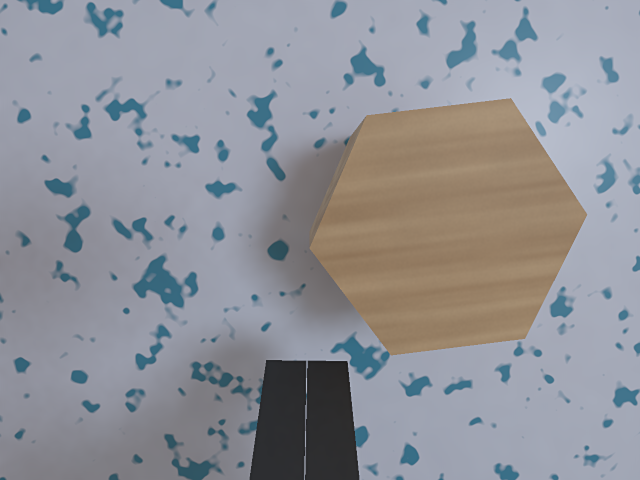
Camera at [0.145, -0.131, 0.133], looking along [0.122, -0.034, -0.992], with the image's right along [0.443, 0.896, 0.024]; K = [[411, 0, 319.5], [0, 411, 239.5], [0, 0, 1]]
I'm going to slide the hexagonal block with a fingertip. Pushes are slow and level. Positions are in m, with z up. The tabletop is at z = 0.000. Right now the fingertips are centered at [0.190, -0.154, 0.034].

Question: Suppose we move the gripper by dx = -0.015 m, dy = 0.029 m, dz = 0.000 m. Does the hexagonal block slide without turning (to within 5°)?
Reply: Yes
